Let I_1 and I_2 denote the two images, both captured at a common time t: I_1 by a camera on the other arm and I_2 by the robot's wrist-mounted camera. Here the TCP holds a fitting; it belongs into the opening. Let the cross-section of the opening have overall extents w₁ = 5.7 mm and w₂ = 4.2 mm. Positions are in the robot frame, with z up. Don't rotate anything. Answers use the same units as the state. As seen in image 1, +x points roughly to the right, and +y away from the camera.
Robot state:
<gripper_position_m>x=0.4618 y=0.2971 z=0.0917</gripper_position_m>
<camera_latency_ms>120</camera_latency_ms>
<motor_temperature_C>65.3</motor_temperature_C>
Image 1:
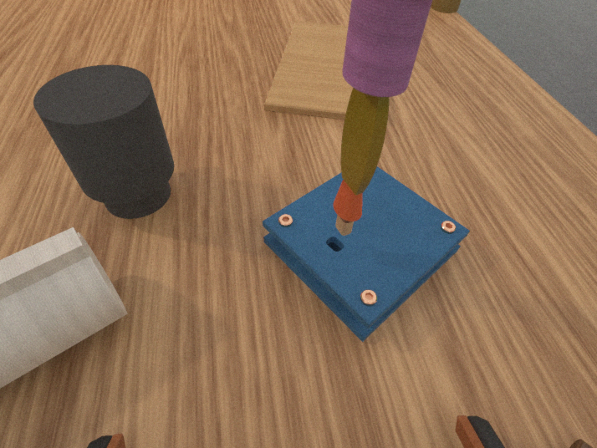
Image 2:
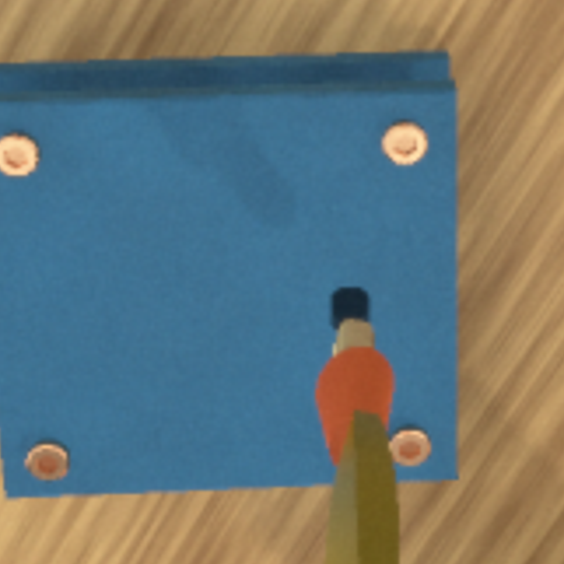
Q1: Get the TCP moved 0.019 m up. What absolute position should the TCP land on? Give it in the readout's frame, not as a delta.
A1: x=0.4618 y=0.2971 z=0.1107
